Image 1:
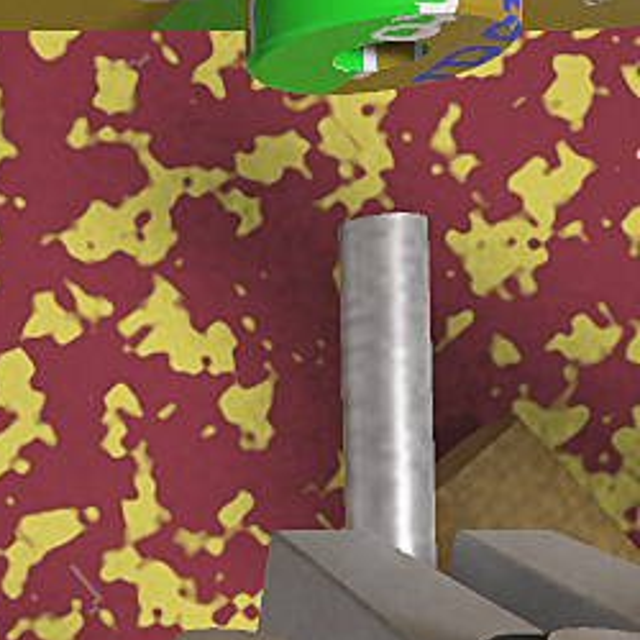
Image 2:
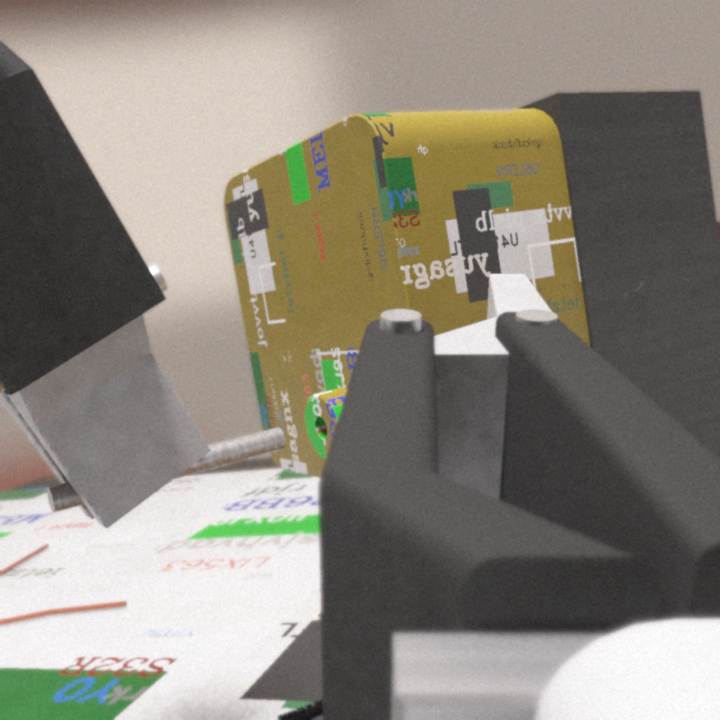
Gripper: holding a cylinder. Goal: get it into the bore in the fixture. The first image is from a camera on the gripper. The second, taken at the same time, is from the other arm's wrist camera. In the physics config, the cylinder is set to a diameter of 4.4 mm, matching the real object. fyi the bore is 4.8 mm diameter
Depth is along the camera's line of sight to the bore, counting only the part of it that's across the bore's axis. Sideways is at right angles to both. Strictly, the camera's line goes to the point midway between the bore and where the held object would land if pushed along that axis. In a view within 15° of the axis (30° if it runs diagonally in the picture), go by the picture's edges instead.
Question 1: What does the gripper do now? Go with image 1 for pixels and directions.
It's lined up and straight, so slide it straight in.
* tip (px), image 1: [382, 224]
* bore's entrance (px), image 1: [380, 56]
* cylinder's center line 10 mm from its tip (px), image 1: [387, 405]
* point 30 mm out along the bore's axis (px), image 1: [390, 600]
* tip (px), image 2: [280, 438]
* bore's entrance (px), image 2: [321, 427]
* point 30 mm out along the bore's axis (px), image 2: [180, 465]
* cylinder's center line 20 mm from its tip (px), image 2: [184, 464]
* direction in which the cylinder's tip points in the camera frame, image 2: [0.83, -0.18, 0.53]
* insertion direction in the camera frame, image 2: [0.83, -0.18, 0.53]
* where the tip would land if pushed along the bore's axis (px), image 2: [320, 427]
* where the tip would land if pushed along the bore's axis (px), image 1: [379, 55]

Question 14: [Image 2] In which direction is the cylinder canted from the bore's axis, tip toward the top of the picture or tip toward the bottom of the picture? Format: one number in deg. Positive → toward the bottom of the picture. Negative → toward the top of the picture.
-0.1
